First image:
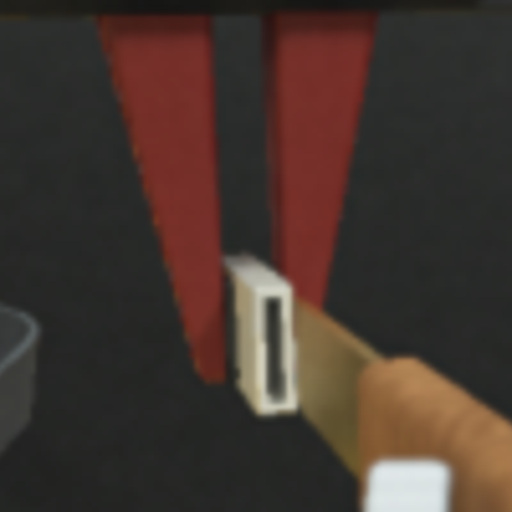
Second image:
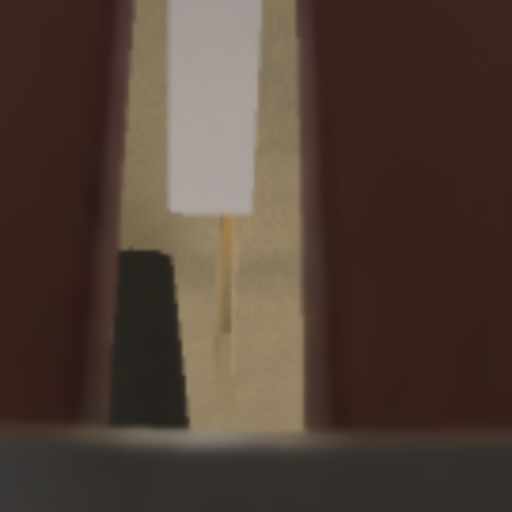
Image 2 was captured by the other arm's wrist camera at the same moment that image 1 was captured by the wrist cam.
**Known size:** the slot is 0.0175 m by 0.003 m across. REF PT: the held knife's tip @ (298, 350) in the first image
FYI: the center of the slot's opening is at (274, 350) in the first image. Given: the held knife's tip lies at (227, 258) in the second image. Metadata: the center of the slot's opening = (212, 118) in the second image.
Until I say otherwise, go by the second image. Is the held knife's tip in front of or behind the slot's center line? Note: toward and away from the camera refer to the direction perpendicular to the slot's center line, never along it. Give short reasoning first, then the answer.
Tip at (227, 258), slot at (212, 118)
Gap along the axis ≈ 15.3 mm
Pushed straight in, it lands at (231, 140)
Its miss has a component of 21.0 px toward the viewer
Scale that way ≈ 9.24 px/mm
Offset = 21.0 / 9.24 = 2.3 mm
So: In front

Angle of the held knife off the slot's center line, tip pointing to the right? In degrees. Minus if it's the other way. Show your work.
Tip at (227, 258)
20 mm back along its center line: (223, 387)
If it were straight, that would be at (223, 387)
The difference has a component of 0.6 px to the right
At about 10.8 px/mm, that's 0.6 / 10.8 = 0.1 mm
Its tail end leans asin(0.1 / 20) = 0° that way
So: 0

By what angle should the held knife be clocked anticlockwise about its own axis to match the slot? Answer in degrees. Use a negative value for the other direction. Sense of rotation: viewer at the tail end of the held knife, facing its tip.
0

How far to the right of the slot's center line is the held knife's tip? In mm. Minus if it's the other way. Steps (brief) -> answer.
Tip at (227, 258), slot at (212, 118)
Gap along the axis ≈ 15.3 mm
Pushed straight in, it lands at (231, 140)
Its miss has a component of 19.1 px to the right
Scale that way ≈ 12.69 px/mm
Offset = 19.1 / 12.69 = 1.5 mm
So: +1.5
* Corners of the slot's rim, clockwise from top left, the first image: (262, 297), (281, 296), (286, 402), (268, 404)
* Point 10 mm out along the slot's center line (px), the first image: (283, 360)
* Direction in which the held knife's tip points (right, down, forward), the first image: [-0.30, -0.09, 0.95]
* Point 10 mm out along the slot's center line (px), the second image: (211, 198)
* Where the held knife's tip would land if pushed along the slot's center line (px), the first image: (283, 335)

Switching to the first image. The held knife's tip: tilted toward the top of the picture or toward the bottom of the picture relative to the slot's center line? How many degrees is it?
0°

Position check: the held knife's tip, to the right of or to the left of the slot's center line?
Right

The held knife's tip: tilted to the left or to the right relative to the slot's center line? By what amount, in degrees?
0°

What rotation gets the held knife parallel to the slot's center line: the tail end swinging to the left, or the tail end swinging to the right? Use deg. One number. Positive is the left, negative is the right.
0
